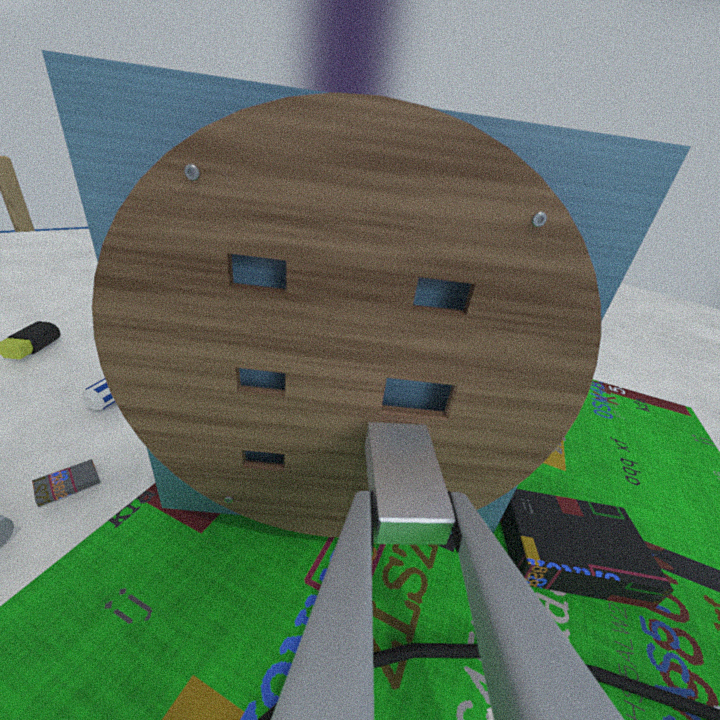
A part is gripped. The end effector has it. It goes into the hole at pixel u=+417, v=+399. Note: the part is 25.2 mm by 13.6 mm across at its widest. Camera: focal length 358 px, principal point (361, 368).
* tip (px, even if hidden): (394, 434)
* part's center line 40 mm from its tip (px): (410, 513)
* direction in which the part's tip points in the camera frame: [-0.06, -0.53, 0.84]
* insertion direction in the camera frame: [0.02, -0.52, 0.85]
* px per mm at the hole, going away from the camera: 1.9
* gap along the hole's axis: 1.1 mm
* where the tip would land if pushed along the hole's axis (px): (394, 432)
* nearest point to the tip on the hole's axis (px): (417, 401)
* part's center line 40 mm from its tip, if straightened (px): (402, 512)
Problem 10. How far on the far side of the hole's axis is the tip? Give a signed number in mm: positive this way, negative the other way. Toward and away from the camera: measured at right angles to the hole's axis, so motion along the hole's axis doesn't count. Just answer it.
+16.4
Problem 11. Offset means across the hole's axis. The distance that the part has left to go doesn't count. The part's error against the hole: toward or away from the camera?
Away
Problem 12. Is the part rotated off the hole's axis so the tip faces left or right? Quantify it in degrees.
left, 4 degrees
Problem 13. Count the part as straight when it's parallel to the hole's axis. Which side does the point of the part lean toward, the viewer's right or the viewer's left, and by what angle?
The viewer's left, 4°
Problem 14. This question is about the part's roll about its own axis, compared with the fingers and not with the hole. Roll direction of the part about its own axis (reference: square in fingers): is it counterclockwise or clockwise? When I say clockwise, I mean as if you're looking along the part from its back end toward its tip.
clockwise
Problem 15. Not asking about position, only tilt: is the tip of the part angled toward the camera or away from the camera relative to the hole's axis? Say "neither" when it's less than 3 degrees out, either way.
neither
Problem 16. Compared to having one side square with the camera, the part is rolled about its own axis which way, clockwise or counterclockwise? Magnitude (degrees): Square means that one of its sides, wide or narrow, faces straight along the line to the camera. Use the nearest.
clockwise, 17 degrees
